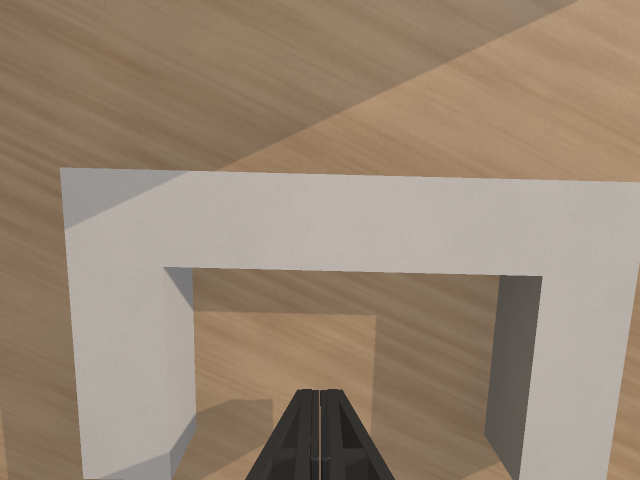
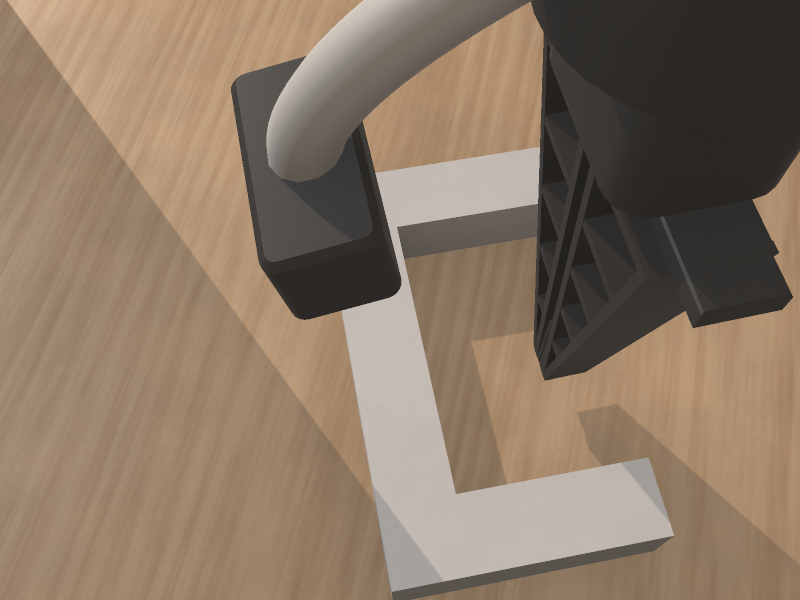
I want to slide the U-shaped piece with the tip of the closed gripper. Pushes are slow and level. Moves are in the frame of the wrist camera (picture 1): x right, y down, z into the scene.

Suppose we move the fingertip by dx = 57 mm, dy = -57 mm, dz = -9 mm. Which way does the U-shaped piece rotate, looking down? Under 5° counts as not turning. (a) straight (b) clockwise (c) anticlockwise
c
